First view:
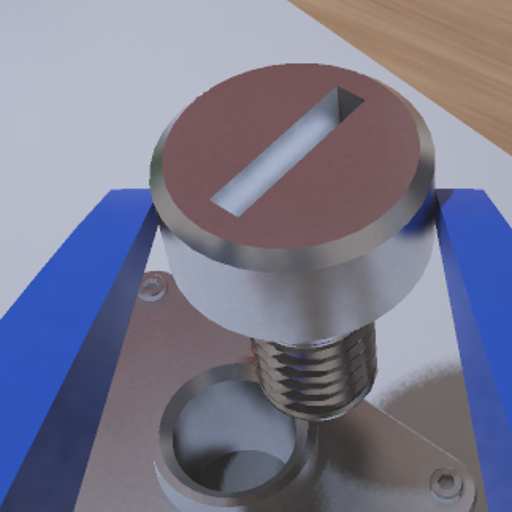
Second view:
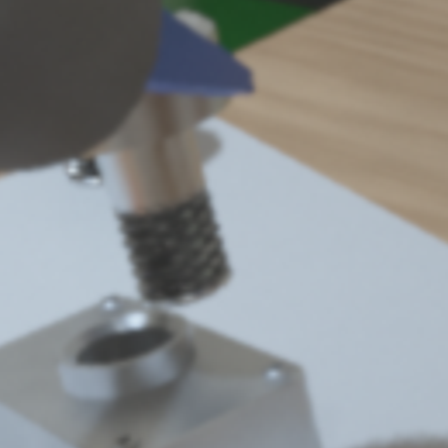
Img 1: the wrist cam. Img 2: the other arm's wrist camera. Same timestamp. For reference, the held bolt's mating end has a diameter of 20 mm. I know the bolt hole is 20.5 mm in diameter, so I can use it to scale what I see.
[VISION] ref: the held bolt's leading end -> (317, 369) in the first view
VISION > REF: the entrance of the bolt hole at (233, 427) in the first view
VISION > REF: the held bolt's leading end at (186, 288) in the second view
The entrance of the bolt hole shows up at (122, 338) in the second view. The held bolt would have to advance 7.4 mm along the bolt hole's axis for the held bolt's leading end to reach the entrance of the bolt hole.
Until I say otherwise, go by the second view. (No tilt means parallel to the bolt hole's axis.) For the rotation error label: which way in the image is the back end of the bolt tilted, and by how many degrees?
Left, 2°
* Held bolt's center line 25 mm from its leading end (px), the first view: (305, 274)
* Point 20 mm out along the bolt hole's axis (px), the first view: (223, 355)
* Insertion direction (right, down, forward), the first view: [0.02, 0.76, 0.65]
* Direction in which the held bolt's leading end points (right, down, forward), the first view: [0.06, 0.75, 0.66]
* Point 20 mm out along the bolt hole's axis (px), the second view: (98, 246)
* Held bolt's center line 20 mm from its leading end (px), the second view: (159, 195)
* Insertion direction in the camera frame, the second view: [0.22, 0.93, 0.30]
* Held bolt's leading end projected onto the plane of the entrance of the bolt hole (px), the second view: (195, 322)
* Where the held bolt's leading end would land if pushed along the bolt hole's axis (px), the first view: (318, 395)
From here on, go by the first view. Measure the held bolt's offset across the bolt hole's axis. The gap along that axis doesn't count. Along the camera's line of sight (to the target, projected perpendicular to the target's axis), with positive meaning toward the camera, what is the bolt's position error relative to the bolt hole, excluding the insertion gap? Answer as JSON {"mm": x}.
{"mm": -4.0}
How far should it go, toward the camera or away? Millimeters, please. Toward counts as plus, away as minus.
+4.0 mm
